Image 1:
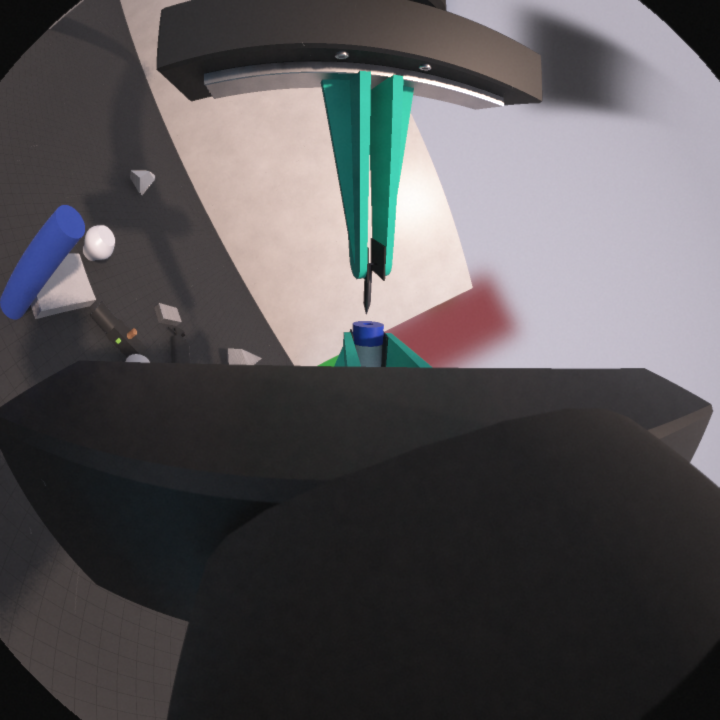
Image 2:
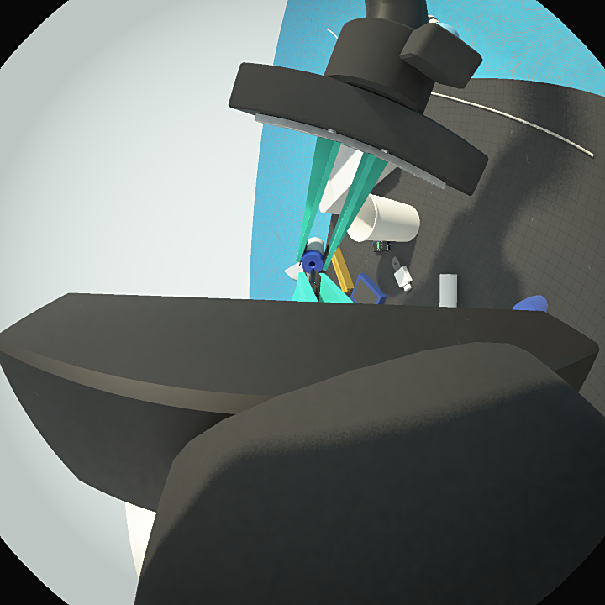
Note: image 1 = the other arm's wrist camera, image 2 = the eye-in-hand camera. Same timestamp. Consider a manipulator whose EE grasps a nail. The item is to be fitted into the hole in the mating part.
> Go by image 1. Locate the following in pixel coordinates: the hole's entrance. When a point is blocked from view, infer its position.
[368, 324]
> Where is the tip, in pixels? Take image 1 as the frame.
[366, 314]
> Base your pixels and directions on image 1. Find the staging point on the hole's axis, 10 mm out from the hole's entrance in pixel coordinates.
[369, 305]
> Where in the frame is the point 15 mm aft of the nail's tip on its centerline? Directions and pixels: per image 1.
[367, 285]
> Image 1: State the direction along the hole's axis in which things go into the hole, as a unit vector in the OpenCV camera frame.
[-0.04, 0.94, 0.33]
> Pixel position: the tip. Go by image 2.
[313, 268]
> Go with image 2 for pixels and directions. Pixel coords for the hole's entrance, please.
[312, 264]
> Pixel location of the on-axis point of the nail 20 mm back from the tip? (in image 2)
[311, 282]
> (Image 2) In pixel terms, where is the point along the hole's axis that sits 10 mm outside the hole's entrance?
[311, 271]
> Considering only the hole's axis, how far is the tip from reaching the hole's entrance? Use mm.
5 mm
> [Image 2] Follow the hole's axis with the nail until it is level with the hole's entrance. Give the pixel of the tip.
[313, 265]
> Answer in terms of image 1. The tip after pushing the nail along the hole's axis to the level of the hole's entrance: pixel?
[365, 323]
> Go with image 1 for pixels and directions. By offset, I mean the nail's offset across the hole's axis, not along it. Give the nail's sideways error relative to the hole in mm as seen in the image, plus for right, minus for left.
-1 mm
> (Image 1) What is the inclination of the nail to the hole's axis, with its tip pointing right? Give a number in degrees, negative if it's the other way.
0.0
